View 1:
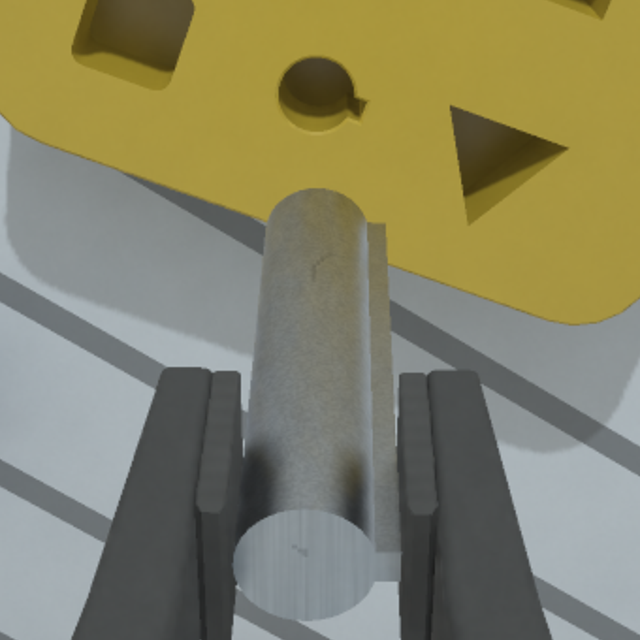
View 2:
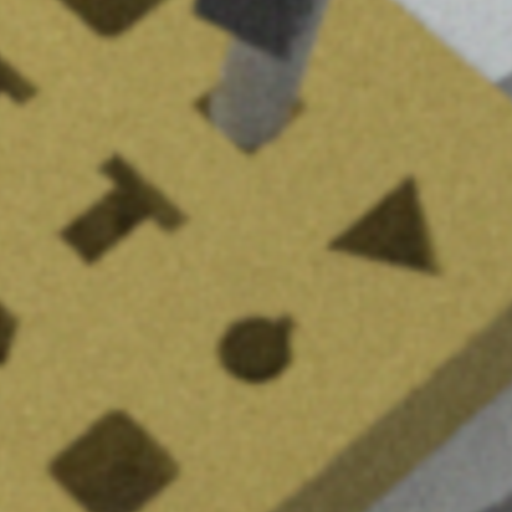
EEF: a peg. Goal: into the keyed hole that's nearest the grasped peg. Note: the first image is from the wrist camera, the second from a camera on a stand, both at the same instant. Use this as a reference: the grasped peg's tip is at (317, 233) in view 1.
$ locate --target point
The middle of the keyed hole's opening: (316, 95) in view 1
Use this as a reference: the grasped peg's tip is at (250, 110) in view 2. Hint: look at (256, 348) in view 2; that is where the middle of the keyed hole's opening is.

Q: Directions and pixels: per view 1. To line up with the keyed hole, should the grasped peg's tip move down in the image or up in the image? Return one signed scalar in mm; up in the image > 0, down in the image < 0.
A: 0
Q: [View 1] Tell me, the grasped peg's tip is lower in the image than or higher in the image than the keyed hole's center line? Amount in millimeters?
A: 0 mm
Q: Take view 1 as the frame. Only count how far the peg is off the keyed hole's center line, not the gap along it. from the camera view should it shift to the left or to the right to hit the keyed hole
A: to the left
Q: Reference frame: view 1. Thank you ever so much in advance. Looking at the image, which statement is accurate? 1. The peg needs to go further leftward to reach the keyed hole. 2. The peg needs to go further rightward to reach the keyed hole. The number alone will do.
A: 1
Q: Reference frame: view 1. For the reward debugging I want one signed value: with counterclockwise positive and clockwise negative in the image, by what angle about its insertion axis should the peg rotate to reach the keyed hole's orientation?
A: -20°
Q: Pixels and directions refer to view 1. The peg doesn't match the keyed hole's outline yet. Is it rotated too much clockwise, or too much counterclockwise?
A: It's rotated too much counterclockwise.
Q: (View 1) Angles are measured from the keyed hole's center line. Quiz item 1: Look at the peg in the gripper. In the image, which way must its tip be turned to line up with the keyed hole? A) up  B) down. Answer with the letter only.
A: B
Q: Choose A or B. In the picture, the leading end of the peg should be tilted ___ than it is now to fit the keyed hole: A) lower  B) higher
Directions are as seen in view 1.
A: A
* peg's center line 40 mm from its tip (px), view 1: (308, 484)
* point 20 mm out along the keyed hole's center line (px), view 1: (313, 131)
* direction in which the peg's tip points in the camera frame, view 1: [0.01, -0.47, 0.88]
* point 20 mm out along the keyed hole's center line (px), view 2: (253, 278)
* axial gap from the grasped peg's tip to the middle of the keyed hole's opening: 62 mm
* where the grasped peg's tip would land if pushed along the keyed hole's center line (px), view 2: (258, 340)
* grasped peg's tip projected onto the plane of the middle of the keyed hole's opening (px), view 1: (325, 93)
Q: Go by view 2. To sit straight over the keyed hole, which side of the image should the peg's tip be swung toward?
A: Right
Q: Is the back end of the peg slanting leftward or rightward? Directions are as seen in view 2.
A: It slants rightward.
